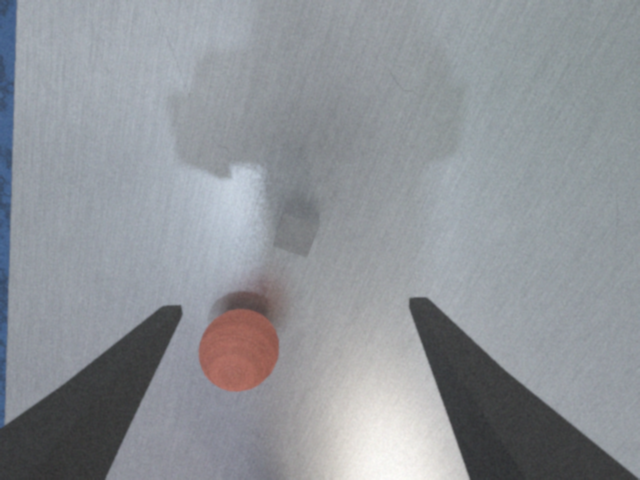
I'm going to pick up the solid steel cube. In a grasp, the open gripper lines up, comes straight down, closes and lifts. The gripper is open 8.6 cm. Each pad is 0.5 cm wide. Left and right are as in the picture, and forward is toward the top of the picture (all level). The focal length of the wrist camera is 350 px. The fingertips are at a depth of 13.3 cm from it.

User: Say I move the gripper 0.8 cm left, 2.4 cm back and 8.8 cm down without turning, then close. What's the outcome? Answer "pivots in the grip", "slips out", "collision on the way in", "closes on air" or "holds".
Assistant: closes on air
